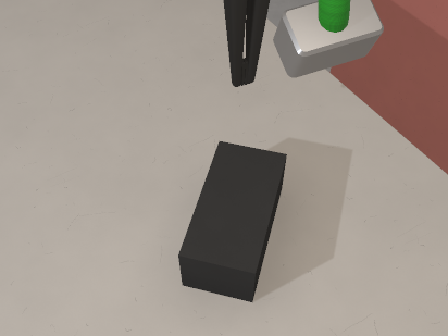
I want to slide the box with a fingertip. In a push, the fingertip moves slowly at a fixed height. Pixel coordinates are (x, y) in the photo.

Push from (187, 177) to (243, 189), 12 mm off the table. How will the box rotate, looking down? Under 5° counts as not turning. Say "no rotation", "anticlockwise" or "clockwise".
clockwise
